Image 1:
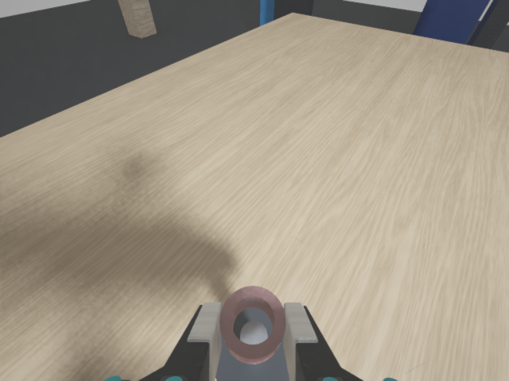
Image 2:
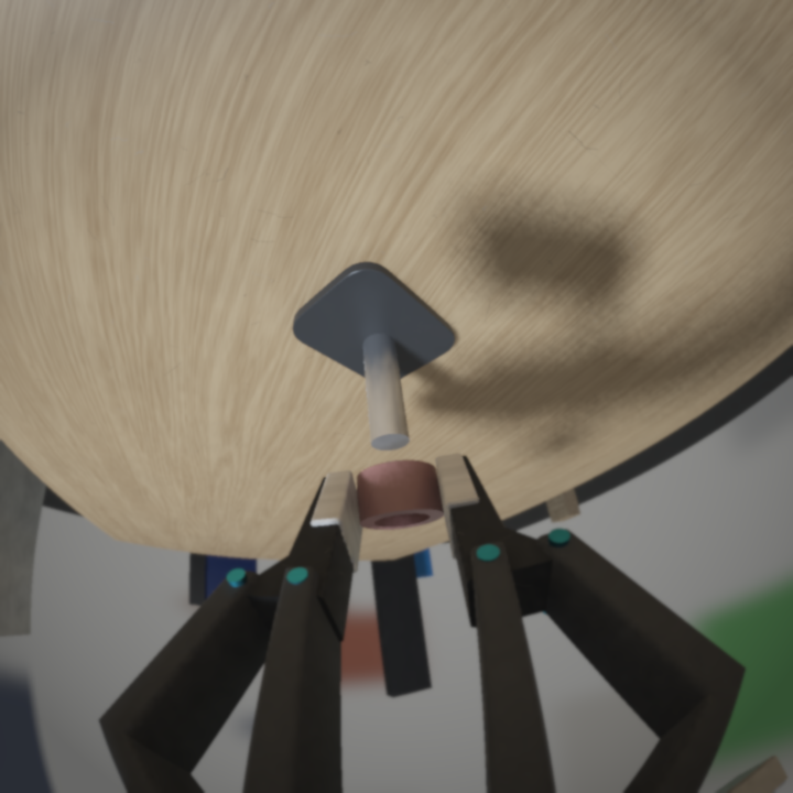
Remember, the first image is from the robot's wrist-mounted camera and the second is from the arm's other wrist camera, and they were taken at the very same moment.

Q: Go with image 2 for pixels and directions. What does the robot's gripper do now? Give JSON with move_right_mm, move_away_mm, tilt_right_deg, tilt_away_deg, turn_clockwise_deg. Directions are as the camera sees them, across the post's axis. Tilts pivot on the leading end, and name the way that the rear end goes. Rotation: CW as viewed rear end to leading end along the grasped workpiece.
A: {"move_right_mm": -0.7, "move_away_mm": -0.7, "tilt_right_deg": 0, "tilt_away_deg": 0, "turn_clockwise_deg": 0}
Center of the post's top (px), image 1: (253, 335)
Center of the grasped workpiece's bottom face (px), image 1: (252, 328)
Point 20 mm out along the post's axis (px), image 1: (254, 325)
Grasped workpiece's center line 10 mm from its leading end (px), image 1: (252, 322)
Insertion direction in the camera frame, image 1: [-0.01, 0.66, 0.75]
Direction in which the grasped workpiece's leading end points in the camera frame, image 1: [-0.01, 0.66, 0.75]
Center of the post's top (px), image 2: (390, 442)
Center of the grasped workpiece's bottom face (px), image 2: (396, 475)
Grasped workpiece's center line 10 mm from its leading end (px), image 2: (399, 503)
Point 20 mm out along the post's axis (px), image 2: (397, 497)
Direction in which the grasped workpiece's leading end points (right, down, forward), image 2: [-0.11, -0.84, 0.54]
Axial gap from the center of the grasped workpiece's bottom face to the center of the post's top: 12.1 mm
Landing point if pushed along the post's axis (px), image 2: (392, 443)
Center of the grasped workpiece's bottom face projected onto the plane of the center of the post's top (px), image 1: (252, 334)
